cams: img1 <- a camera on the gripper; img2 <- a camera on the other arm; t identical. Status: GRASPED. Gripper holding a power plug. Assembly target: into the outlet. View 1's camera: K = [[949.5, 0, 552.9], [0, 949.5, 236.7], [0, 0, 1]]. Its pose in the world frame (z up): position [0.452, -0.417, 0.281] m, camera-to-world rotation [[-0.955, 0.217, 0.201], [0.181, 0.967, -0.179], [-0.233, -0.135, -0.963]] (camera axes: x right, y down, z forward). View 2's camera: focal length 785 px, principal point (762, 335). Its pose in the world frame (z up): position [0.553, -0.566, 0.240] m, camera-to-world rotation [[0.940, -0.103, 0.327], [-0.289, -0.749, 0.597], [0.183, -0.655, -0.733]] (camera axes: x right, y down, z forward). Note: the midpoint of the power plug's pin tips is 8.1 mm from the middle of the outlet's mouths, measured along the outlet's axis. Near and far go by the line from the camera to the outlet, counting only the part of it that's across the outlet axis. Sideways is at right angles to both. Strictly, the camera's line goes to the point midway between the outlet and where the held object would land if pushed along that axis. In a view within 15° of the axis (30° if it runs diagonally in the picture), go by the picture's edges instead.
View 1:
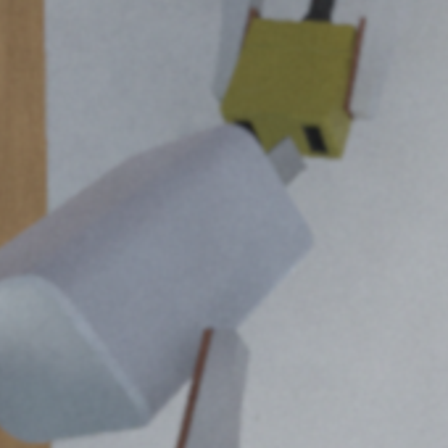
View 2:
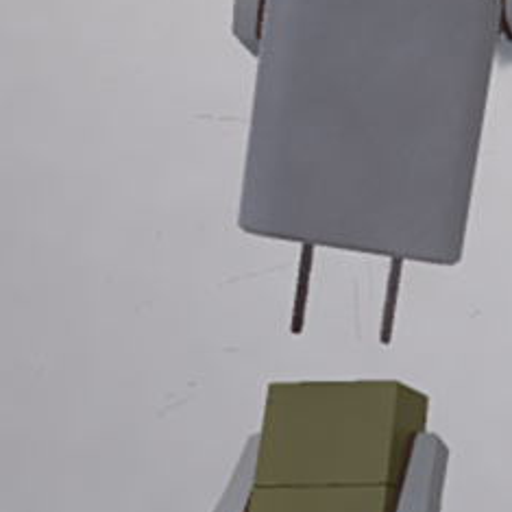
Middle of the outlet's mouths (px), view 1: (281, 137)
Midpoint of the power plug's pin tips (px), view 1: (269, 159)
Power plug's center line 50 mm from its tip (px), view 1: (69, 333)
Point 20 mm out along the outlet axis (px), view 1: (252, 227)
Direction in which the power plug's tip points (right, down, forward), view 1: [0.31, -0.54, 0.79]
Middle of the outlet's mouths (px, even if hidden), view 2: (352, 388)
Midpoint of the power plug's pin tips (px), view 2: (341, 335)
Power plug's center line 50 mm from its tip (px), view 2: (387, 24)
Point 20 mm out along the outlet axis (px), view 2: (366, 275)
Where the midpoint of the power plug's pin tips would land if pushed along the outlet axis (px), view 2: (335, 383)
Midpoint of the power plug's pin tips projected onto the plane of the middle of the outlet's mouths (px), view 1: (281, 124)
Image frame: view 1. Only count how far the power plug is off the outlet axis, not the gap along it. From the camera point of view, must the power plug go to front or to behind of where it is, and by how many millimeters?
To behind, 3.9 mm
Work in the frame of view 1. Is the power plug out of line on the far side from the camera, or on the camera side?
On the camera side, 3.9 mm.
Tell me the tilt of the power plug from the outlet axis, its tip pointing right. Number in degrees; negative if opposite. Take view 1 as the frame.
+21
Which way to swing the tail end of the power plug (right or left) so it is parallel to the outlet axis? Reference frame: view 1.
Right
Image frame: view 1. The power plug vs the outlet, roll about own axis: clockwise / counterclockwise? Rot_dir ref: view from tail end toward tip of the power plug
Counterclockwise
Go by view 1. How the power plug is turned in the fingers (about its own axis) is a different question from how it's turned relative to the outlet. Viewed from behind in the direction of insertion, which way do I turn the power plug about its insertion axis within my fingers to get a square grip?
Clockwise
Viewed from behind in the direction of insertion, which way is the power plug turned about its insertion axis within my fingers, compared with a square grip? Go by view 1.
Anticlockwise
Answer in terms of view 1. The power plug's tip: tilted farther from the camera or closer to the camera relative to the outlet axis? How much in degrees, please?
Farther, 16°
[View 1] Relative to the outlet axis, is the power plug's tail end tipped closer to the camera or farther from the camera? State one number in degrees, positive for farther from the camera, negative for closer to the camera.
-16
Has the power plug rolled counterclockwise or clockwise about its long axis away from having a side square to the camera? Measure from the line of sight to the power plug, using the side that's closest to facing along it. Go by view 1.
Clockwise
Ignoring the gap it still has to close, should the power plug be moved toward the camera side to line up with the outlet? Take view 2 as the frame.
No
